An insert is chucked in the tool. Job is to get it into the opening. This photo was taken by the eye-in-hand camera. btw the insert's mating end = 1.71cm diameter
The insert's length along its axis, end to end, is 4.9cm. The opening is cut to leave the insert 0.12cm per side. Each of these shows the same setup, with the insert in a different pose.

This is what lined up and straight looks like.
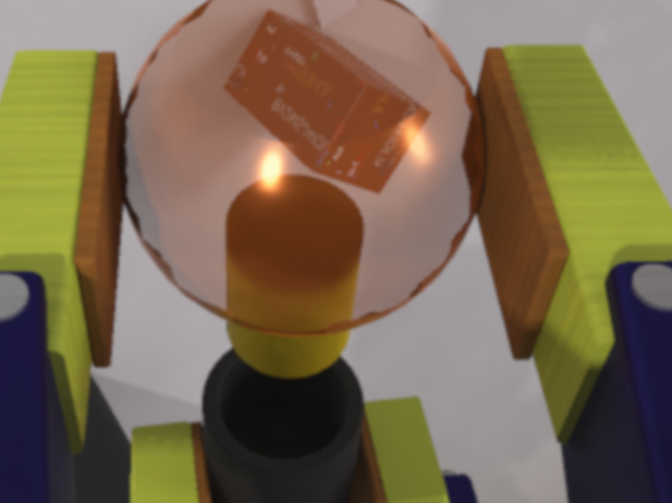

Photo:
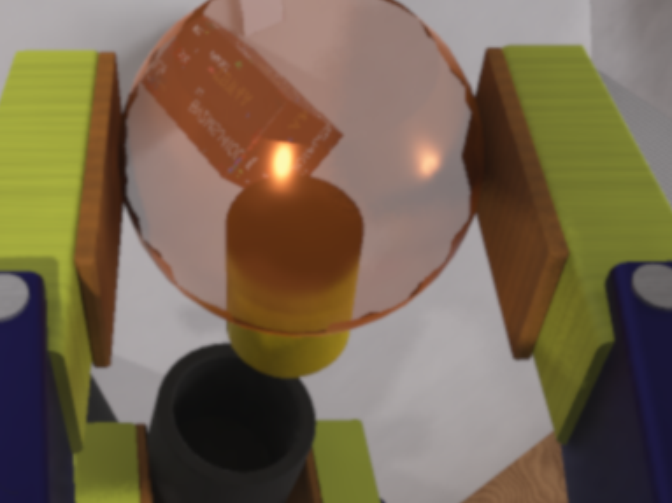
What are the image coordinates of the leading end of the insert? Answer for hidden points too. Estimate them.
(287, 327)
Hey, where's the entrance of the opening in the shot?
(237, 410)
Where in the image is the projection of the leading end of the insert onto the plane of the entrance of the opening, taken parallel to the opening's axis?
(258, 403)

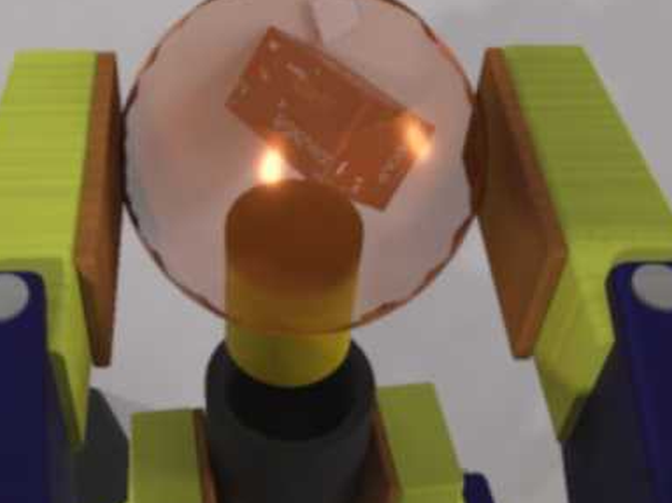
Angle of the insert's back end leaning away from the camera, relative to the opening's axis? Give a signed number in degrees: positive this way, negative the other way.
0
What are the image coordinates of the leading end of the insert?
(286, 336)
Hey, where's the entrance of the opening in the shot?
(290, 380)
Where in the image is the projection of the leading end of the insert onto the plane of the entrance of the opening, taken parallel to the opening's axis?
(284, 378)

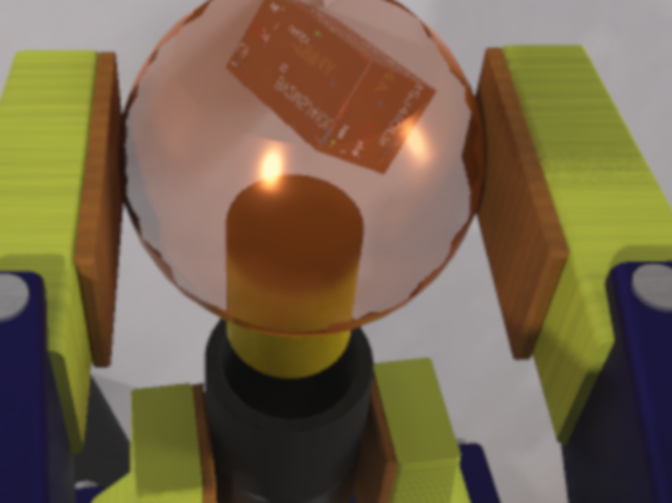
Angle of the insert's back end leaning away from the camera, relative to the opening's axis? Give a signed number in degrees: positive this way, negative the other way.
0
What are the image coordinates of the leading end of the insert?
(287, 327)
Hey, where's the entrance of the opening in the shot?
(288, 357)
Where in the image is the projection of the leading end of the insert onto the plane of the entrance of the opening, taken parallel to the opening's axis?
(285, 361)

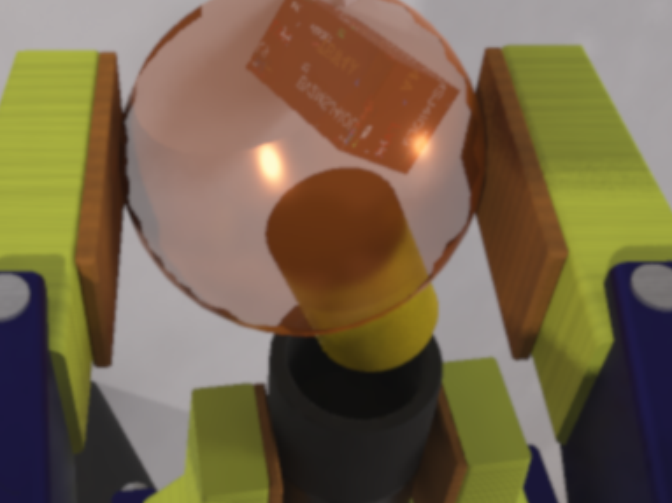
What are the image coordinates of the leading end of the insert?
(378, 319)
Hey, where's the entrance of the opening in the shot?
(356, 356)
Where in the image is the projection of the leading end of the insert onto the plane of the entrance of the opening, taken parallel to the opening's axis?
(372, 353)

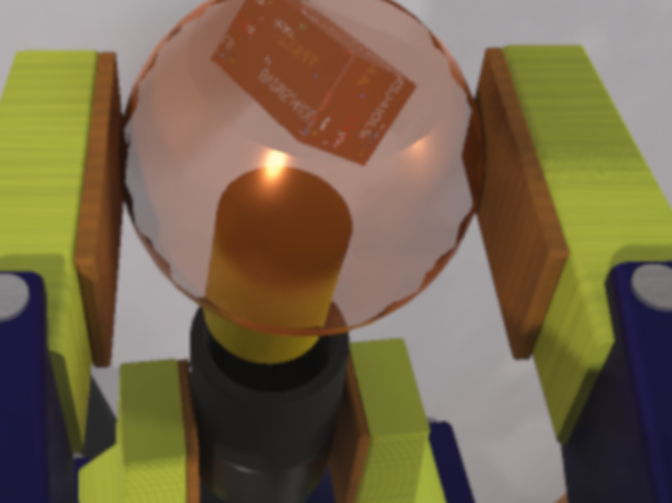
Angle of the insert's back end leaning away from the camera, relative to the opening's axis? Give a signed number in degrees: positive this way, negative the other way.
-3
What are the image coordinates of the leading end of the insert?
(263, 311)
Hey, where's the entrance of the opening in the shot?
(269, 335)
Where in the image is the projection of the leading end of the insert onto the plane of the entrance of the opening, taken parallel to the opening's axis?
(259, 362)

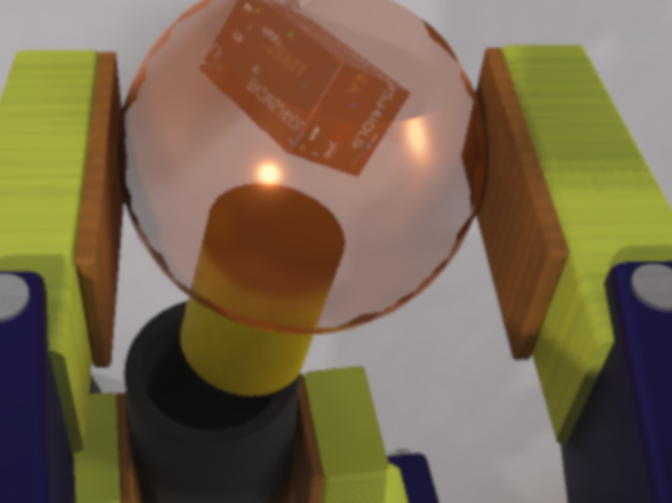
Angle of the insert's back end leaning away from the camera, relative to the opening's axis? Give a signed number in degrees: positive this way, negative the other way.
6
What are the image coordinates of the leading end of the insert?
(242, 346)
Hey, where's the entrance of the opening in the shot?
(212, 366)
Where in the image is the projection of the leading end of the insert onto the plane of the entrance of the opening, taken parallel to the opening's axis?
(241, 373)

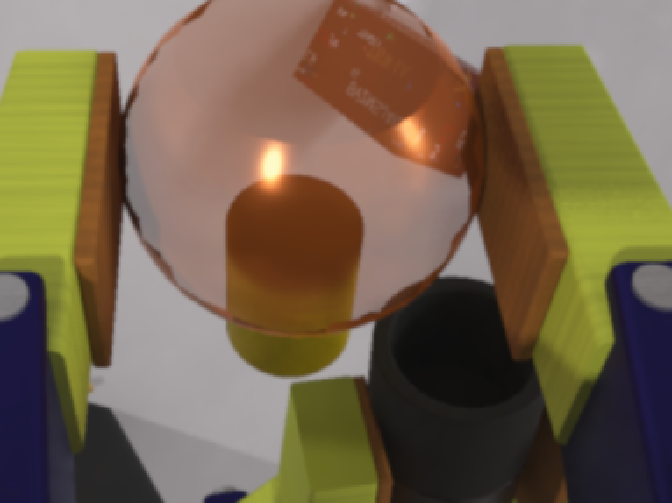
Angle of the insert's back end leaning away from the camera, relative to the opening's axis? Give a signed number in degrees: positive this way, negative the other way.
-1
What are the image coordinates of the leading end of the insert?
(287, 327)
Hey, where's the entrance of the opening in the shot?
(462, 344)
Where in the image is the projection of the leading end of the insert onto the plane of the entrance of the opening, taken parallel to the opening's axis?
(287, 332)
